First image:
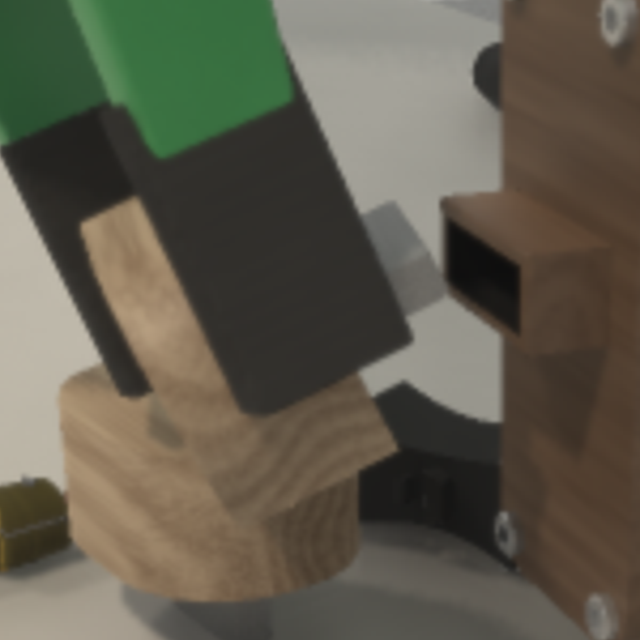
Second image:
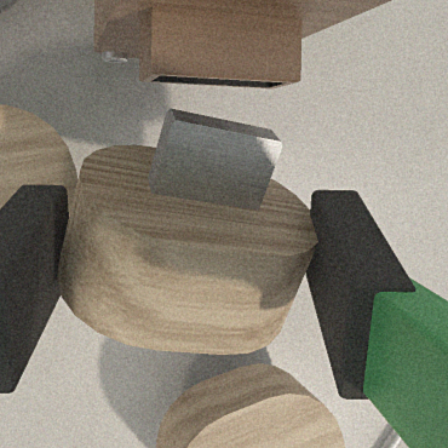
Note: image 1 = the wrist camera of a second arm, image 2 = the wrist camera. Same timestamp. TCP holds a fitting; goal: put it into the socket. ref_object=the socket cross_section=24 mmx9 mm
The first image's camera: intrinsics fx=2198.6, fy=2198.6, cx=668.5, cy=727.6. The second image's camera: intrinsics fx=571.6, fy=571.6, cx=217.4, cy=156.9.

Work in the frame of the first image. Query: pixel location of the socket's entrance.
x=481, y=274
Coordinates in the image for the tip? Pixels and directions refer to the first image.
x=421, y=245
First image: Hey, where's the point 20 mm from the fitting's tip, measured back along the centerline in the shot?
x=277, y=319
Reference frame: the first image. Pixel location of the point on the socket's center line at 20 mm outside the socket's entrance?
x=331, y=291
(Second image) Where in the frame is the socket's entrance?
x=218, y=82
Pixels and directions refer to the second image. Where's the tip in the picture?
x=226, y=125
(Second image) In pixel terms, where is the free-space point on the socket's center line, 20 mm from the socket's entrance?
x=216, y=189
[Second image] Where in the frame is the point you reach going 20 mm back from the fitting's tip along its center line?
x=195, y=219
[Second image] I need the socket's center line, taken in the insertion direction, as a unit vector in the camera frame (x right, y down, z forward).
[0.02, -1.00, -0.01]
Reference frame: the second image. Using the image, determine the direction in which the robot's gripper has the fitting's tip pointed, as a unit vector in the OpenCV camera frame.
[0.29, -0.89, -0.36]
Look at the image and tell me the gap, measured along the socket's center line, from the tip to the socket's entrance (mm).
8.2 mm
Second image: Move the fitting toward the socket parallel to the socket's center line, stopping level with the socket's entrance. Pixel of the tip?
x=227, y=79
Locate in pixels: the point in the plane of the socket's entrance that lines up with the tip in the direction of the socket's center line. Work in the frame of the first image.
x=482, y=239
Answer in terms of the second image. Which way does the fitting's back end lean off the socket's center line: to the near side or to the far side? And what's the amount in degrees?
Far side, 21°
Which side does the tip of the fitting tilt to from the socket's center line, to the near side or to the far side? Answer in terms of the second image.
Near side
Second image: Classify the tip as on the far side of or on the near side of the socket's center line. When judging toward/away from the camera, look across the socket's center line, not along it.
Near side
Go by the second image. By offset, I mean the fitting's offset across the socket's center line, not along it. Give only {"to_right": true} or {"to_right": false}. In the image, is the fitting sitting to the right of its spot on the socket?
{"to_right": true}
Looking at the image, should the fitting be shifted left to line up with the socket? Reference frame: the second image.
Yes
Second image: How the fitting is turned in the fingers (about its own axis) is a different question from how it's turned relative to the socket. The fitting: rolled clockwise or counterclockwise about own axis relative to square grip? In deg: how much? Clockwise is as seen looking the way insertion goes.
Clockwise, 14°
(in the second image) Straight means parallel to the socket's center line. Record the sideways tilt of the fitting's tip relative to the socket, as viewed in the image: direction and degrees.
Right, 16°
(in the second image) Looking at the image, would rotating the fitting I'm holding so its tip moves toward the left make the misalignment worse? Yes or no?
No
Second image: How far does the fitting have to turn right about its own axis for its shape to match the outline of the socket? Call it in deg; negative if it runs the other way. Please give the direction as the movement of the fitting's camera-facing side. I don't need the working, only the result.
0
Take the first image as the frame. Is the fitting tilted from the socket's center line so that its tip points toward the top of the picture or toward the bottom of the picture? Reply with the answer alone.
Up
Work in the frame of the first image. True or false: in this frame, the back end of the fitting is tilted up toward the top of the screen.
False
